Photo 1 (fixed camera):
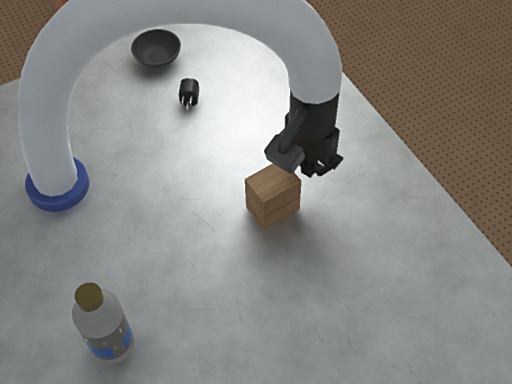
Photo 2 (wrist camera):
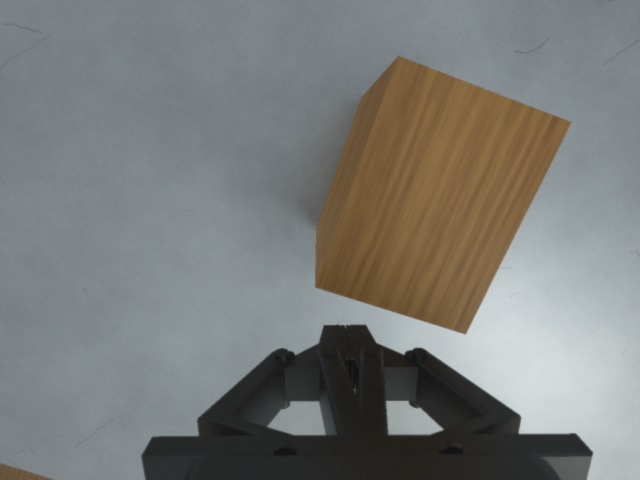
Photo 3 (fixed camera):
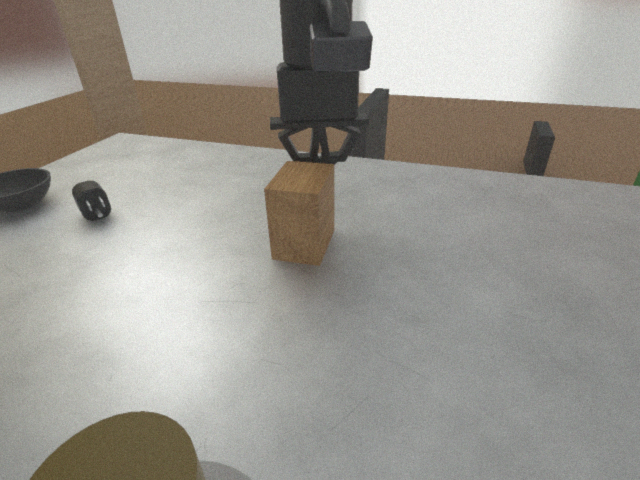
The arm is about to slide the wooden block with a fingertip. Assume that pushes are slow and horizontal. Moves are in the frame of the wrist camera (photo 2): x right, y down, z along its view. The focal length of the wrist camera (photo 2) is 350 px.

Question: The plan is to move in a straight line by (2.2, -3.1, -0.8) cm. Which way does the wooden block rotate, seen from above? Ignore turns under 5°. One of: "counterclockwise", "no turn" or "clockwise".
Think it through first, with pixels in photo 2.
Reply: The push goes from (344, 339) to (407, 259).
In photo 2, it goes mostly up.
The center of mass is at (403, 192). Projected to the push's height, it's at (408, 194).
The push's line passes right of the center of mass.
Pushing up, right of the center of mass, turns it counterclockwise.
Answer: counterclockwise
